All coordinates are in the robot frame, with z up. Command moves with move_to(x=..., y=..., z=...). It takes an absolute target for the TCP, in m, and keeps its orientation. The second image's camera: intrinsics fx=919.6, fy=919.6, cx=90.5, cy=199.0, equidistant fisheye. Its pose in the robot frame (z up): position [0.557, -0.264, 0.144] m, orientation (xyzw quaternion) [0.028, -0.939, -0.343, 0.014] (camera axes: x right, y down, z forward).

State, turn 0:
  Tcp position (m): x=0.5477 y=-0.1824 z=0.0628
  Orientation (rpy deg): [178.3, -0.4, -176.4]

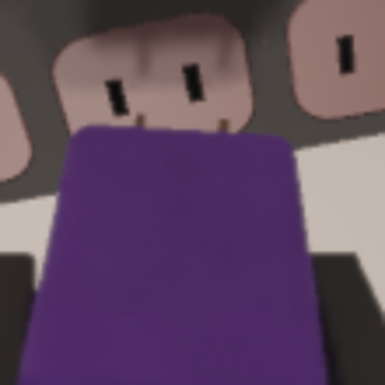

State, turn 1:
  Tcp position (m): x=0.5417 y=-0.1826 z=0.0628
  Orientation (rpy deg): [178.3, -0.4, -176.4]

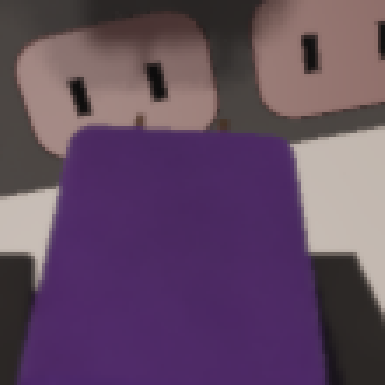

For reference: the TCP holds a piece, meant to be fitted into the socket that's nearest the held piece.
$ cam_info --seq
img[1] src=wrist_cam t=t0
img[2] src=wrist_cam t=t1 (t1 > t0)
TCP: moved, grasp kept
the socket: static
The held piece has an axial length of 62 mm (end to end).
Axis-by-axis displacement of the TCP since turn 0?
x=-0.0060 y=-0.0002 z=0.0000
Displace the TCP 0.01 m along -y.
move_to(x=0.5417, y=-0.1926, z=0.0628)
